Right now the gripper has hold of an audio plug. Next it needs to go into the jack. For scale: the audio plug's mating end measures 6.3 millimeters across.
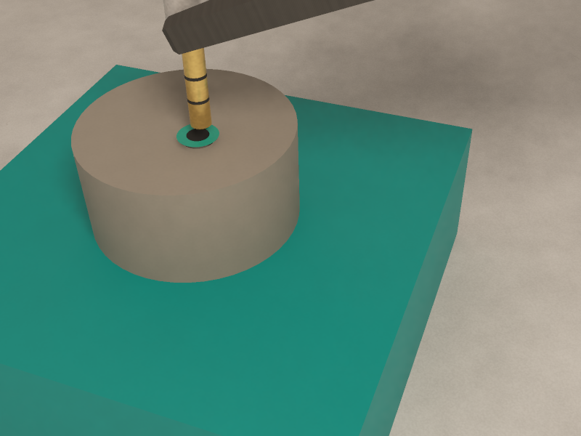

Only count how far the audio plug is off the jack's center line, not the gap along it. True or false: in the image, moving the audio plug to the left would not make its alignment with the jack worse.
True
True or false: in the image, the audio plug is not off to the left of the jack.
True
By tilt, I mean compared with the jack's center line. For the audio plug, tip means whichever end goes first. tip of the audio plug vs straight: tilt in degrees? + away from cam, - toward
-2°
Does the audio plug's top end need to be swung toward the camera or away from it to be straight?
The top end needs to be swung toward the camera.
